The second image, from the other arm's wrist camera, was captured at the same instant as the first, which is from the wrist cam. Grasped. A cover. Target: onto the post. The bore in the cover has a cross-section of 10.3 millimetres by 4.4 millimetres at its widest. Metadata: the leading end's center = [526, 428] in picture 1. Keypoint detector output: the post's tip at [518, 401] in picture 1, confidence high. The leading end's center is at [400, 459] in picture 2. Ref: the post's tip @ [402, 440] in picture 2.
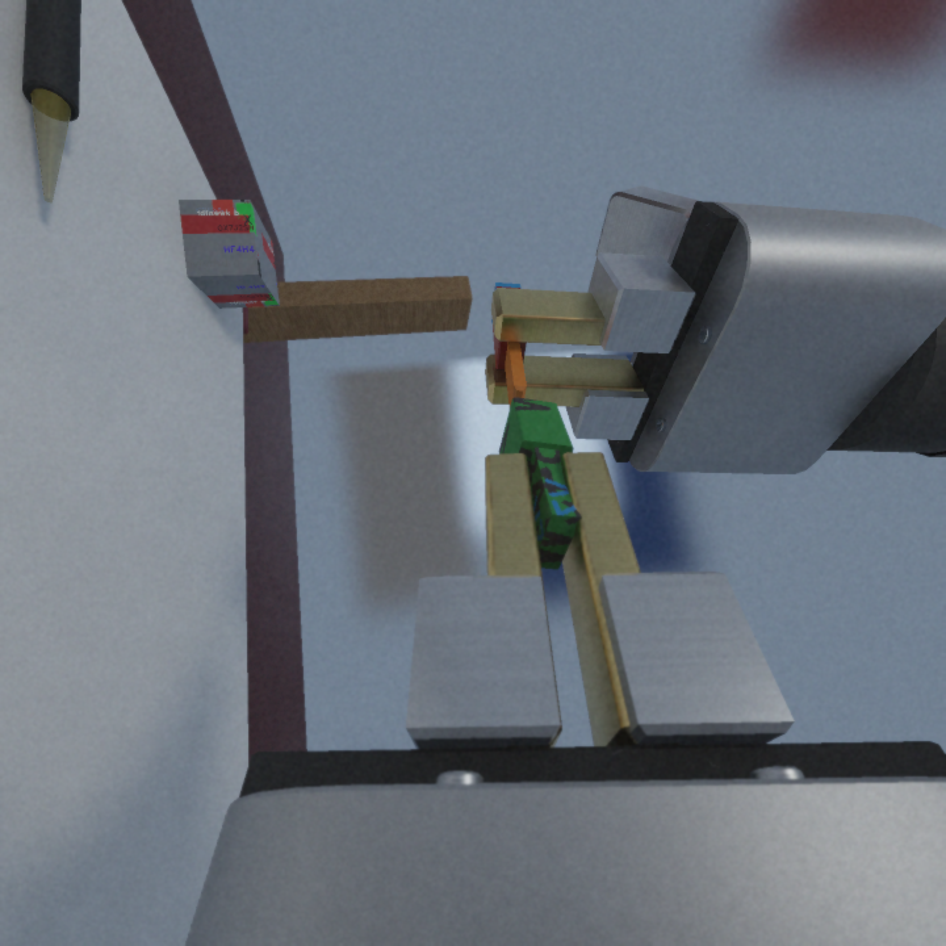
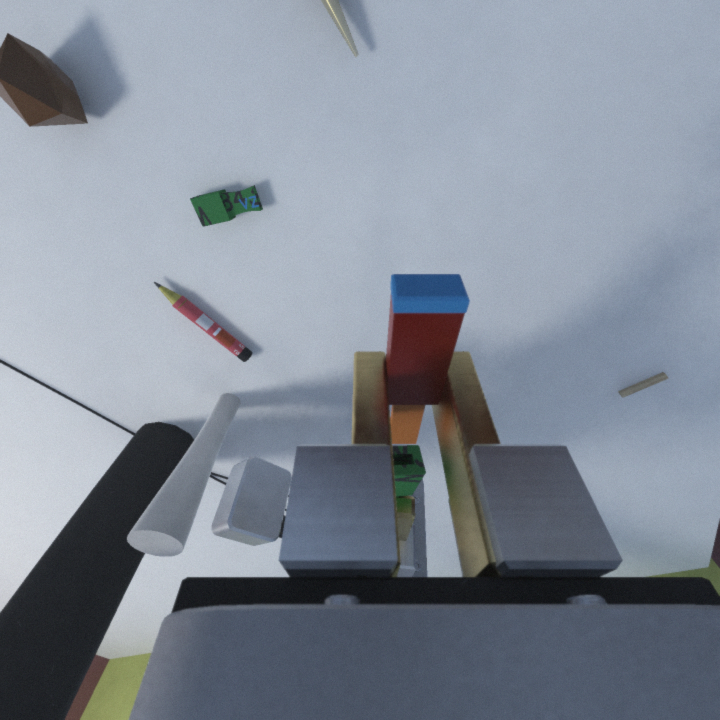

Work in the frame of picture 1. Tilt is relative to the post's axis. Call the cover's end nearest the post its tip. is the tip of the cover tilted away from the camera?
yes

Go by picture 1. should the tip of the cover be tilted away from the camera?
no

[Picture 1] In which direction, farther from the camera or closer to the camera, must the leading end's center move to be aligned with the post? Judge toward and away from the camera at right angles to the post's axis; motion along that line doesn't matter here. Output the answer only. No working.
closer

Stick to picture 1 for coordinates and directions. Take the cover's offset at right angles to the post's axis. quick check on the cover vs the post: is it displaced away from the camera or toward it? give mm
away from the camera, 0.7 mm

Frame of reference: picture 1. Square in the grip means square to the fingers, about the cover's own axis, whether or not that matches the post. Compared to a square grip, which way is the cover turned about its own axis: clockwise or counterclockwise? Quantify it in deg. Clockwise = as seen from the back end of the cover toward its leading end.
clockwise, 11°

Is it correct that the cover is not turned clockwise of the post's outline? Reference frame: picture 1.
No

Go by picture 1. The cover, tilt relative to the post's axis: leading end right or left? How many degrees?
left, 3°

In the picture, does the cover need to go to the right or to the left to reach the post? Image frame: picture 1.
It needs to go to the left.

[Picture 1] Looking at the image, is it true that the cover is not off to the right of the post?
No
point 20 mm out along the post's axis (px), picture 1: [524, 448]
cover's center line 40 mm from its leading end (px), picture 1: [553, 535]
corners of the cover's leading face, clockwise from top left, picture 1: [512, 396], [557, 402], [539, 457], [498, 452]
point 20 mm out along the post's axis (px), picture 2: [397, 465]
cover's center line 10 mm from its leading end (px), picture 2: [394, 471]
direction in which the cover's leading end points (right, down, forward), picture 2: [0.14, -0.70, -0.70]
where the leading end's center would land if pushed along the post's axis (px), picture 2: [403, 444]
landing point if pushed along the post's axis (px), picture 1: [523, 402]

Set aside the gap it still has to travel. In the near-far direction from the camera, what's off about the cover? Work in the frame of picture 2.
It's too near the camera.

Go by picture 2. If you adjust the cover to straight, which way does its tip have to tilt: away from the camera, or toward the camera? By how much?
Toward the camera, 3 degrees

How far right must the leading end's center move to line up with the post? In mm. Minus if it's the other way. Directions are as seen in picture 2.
-0.6
